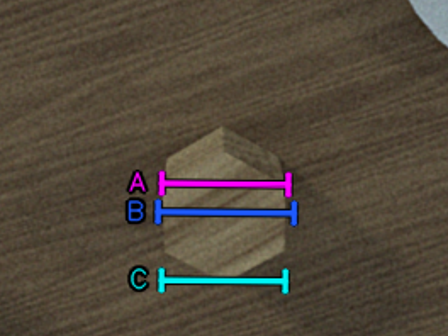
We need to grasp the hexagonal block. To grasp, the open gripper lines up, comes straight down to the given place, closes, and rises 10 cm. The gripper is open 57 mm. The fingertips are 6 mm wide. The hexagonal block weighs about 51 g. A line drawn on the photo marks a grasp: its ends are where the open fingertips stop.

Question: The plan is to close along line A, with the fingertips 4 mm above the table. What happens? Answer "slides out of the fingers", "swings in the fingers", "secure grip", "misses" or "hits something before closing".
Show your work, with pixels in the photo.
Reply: Open fingertips: (161, 183) and (288, 184)
Way in: clear.
The fingers overlap it by 36 mm from their tips.
Width at the pads: 49 mm
Once gripped, the pads press on it head-on.
Weight: about 51 g
Center of mass: (223, 202), 3 mm horizontally from the middle of where it's gripped
The pads can hold that.
Answer: secure grip
